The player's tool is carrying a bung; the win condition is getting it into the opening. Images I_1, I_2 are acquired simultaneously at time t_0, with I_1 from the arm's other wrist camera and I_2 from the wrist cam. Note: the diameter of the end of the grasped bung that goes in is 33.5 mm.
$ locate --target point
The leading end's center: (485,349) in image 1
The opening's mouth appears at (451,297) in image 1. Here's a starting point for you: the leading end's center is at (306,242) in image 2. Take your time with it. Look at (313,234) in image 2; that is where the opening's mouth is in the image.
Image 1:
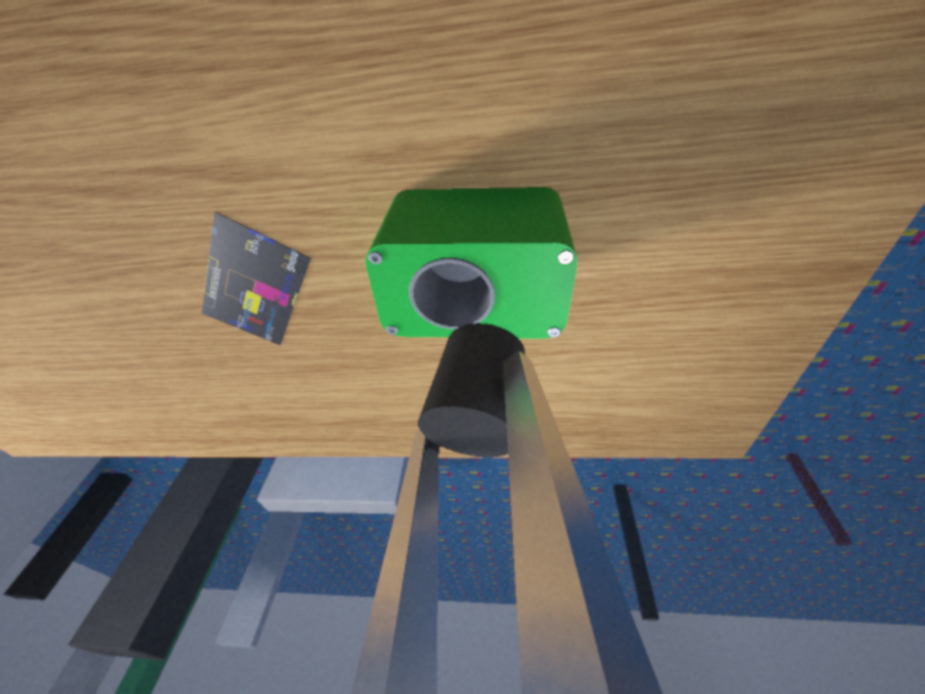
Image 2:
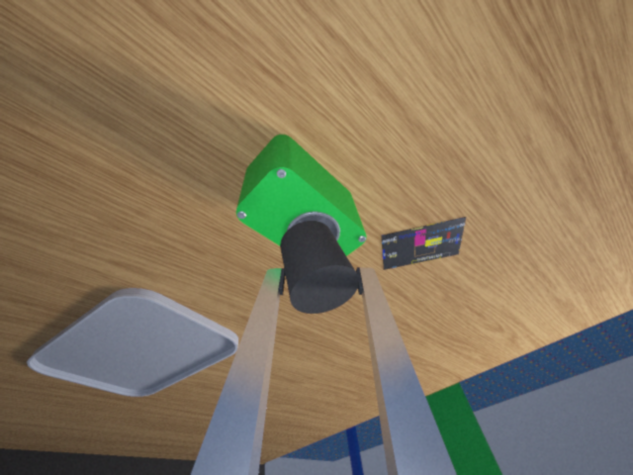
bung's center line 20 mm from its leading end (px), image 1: (476,391)
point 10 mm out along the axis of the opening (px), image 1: (449,311)
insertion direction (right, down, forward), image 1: [0.07, -0.69, 0.72]
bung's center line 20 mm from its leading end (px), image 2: (315,266)
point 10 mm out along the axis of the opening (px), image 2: (314,244)
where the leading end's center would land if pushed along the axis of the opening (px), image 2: (304,216)
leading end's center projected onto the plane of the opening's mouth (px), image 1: (487,309)
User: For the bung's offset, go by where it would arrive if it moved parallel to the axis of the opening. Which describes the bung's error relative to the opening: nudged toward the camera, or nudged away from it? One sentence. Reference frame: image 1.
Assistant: It's nudged away from the camera.
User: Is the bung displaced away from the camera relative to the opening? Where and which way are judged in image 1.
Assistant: Yes
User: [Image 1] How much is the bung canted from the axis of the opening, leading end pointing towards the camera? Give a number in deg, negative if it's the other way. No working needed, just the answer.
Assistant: 8
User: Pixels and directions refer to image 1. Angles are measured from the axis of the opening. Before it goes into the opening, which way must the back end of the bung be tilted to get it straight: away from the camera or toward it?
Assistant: The back end must be tilted 8° toward the camera.
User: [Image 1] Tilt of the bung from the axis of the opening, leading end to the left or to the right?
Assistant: right
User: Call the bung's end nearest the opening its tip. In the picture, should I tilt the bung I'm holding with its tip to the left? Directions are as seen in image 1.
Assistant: Yes
